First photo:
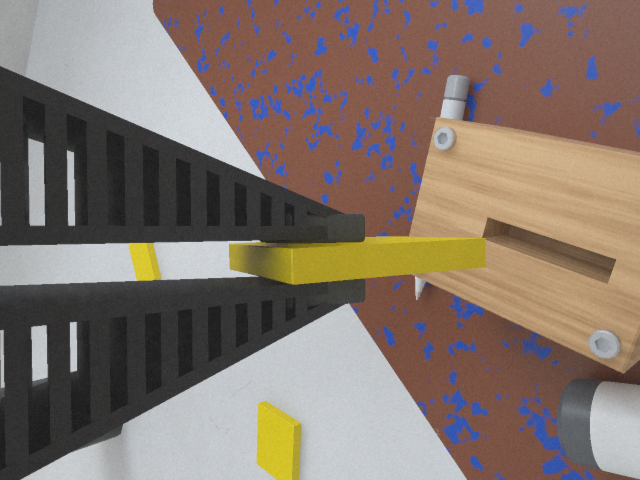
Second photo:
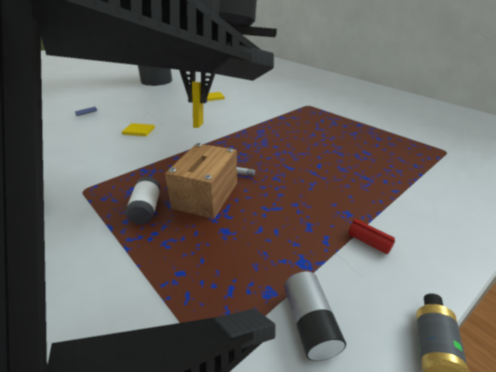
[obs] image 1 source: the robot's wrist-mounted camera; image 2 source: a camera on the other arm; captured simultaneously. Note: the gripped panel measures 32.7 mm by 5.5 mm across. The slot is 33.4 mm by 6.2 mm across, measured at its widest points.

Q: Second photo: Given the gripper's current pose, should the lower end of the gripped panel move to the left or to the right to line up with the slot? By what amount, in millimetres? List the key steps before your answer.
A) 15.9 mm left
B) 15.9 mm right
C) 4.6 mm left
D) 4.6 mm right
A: Leading end at (198, 125), slot at (197, 163)
Gap along the axis ≈ 37.7 mm
Pushed straight in, it lands at (201, 159)
Its miss has a component of 4.6 px to the right
Scale that way ≈ 0.99 px/mm
Offset = 4.6 / 0.99 = 4.6 mm
=> C
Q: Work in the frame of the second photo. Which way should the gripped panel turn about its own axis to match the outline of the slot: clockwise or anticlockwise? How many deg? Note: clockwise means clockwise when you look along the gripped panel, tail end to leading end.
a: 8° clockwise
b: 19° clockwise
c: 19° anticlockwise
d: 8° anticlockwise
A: b
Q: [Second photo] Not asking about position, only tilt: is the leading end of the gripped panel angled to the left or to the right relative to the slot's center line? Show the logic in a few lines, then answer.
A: Leading end at (198, 125)
30 mm back along its center line: (198, 93)
If it were straight, that would be at (195, 94)
The difference has a component of 3.0 px to the right
At about 1.1 px/mm, that's 3.0 / 1.1 = 2.7 mm
Its tail end leans asin(2.7 / 30) = 5° that way, so its leading end points to the left
=> Left
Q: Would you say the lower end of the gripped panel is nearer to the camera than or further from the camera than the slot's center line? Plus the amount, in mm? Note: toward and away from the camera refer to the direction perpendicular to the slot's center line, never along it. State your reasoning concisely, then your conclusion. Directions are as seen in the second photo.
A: The second photo: leading end at (198, 125), slot at (197, 163)
The first photo: leading end at (429, 249), slot at (542, 247)
Let g be the gap along the axis, d the offset away from the second photo's camera, and s the offset to the right in the second photo
s ≈ 4.6 mm
In the second photo it looks 36.3 mm out along the axis: 0.86 g + 0.51 d = 36.3
In the first photo it looks 21.8 mm out along the axis: 0.4 g + 0.92 d - 0.05 s = 21.8
Solving: g = 37.7 mm, d = 7.5 mm
=> Further, 7.5 mm
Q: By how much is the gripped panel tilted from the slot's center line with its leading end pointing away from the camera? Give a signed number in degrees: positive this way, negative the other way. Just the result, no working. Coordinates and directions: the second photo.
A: -16
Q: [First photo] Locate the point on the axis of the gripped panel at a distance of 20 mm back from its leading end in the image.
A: (349, 254)
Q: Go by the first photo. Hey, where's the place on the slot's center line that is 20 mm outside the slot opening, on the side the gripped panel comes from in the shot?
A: (506, 256)
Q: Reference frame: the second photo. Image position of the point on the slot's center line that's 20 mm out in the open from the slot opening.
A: (195, 146)
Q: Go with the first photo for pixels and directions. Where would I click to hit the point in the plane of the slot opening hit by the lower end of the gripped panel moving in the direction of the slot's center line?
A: (510, 235)
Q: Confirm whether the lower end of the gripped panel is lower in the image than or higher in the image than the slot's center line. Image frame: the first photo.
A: Higher
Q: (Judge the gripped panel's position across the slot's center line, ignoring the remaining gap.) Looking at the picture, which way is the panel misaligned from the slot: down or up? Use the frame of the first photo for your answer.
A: Up
